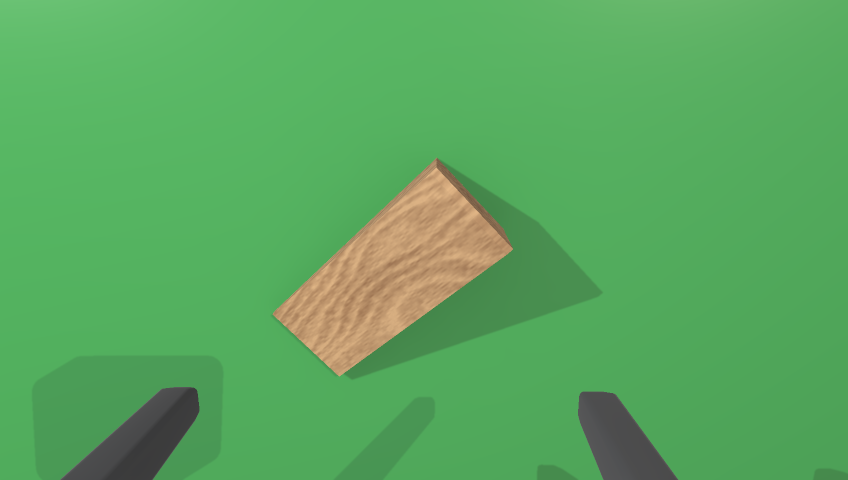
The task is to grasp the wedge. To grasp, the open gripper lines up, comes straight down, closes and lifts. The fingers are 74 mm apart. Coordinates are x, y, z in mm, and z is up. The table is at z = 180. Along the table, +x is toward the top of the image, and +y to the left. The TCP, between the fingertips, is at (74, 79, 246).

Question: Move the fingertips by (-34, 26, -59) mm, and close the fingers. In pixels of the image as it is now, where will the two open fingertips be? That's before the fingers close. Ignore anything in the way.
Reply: (208, 395) and (442, 398)

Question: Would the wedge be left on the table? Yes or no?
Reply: Yes

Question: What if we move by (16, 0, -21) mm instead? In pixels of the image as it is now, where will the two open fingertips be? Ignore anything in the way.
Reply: (230, 286) and (560, 287)

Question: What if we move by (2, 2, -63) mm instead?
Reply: (280, 283) and (522, 284)

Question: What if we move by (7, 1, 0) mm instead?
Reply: (190, 367) and (576, 370)

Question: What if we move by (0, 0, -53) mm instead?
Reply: (276, 302) and (533, 304)

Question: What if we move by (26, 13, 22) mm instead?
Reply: (25, 317) and (534, 321)

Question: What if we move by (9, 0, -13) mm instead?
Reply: (219, 332) and (566, 335)
